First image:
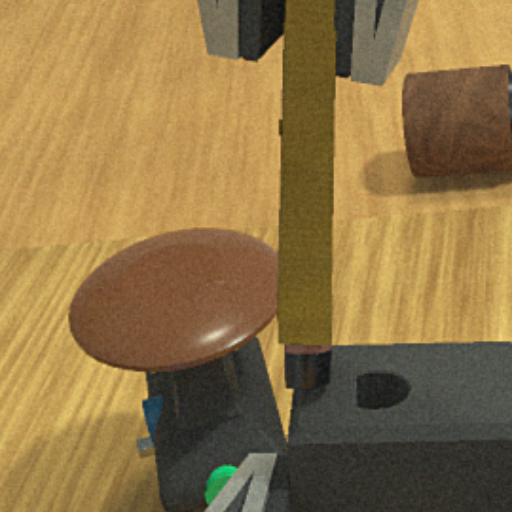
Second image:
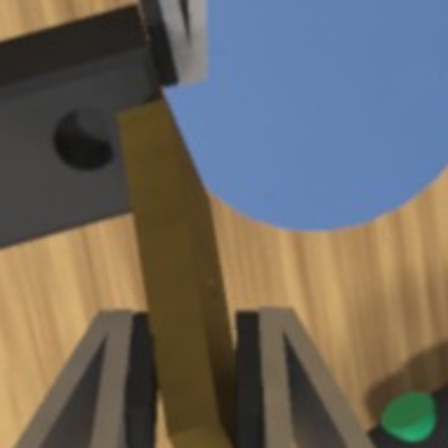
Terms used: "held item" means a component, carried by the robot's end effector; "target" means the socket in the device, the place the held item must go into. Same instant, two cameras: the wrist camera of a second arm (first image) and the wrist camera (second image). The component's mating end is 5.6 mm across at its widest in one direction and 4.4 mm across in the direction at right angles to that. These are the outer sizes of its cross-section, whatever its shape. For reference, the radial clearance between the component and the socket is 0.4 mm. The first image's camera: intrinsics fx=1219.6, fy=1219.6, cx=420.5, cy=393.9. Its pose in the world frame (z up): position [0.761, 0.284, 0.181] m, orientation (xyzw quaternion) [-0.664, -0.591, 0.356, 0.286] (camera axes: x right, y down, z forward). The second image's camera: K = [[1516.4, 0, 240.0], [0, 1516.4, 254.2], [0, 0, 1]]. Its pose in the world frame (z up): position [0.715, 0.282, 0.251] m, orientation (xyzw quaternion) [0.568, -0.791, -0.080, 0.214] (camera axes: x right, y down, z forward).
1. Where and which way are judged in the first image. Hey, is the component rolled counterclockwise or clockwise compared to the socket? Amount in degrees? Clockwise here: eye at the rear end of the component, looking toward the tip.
Counterclockwise, 6°
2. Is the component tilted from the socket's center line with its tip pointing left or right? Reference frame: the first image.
Left
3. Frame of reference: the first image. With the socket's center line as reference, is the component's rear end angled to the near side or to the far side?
Far side
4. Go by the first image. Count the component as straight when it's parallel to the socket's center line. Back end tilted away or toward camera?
away
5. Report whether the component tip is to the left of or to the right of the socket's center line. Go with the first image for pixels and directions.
Left
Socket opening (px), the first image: (376, 388)
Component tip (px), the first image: (301, 381)
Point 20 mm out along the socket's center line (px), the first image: (367, 198)
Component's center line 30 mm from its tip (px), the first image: (308, 54)
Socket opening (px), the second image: (87, 139)
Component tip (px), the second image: (159, 122)
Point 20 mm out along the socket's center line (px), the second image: (99, 223)
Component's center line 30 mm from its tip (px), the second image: (196, 352)
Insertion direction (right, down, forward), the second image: [-0.14, -0.42, 0.90]
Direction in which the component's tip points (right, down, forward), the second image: [-0.14, -0.68, 0.72]
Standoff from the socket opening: 1.2 mm
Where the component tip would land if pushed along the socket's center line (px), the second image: (158, 117)
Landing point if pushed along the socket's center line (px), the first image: (302, 391)
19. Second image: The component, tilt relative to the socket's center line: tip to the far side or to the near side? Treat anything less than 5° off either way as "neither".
Near side
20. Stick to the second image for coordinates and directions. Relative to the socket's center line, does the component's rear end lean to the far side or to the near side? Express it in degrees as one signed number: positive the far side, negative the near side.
18
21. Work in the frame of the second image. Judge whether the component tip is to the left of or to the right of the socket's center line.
Right
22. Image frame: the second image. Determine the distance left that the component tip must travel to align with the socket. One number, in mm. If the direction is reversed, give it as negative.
7.0
